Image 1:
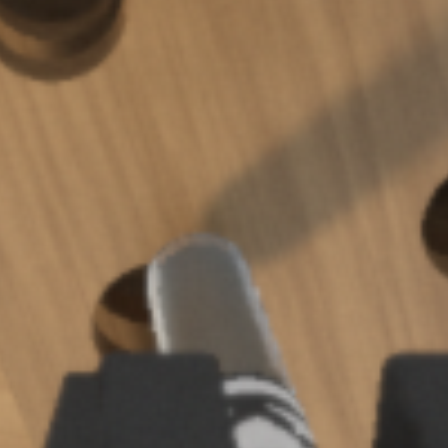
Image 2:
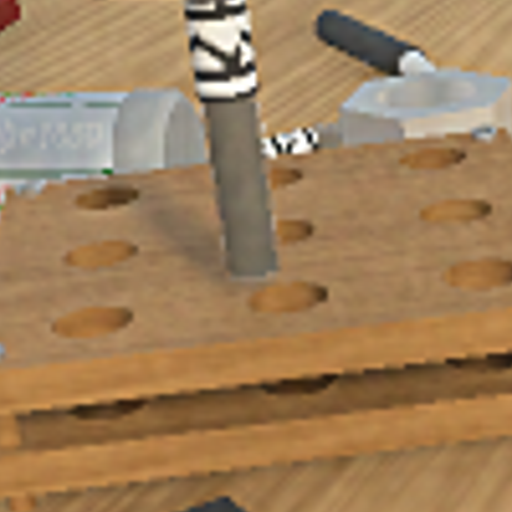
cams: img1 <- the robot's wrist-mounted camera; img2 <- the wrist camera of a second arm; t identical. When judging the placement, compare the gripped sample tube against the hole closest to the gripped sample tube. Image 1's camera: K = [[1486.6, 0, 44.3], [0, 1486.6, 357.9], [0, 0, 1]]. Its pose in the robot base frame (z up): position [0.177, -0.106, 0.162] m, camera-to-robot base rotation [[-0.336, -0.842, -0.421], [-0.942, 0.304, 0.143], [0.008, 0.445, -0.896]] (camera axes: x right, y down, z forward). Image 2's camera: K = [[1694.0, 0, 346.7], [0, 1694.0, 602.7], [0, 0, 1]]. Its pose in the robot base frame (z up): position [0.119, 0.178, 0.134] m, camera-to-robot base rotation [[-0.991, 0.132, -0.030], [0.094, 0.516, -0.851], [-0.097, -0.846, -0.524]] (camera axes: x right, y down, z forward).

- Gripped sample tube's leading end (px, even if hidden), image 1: [197, 277]
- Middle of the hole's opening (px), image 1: [160, 326]
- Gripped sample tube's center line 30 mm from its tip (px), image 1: [239, 424]
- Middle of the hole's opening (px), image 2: [287, 297]
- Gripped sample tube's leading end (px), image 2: [254, 274]
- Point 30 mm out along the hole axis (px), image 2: [266, 123]
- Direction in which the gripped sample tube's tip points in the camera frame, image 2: [0.11, 0.85, 0.51]
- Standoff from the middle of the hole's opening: 3.1 mm
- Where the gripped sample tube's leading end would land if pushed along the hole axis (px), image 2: [256, 290]
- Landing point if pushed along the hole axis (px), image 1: [194, 265]
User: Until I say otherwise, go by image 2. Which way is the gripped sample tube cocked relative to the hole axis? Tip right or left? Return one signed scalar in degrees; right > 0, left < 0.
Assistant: 0.7
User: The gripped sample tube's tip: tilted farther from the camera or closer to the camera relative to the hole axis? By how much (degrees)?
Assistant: Closer, 0.7°
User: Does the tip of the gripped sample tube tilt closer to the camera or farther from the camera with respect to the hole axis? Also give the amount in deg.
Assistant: Closer, 0.7°
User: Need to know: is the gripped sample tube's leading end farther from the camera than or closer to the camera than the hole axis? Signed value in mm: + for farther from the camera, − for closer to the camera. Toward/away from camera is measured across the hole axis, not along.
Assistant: 5.1
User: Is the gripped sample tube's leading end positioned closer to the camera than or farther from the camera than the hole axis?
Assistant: Farther
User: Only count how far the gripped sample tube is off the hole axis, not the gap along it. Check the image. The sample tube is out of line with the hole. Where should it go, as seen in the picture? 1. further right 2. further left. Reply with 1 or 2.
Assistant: 1
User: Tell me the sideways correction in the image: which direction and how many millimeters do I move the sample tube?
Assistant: Right, 5.2 mm
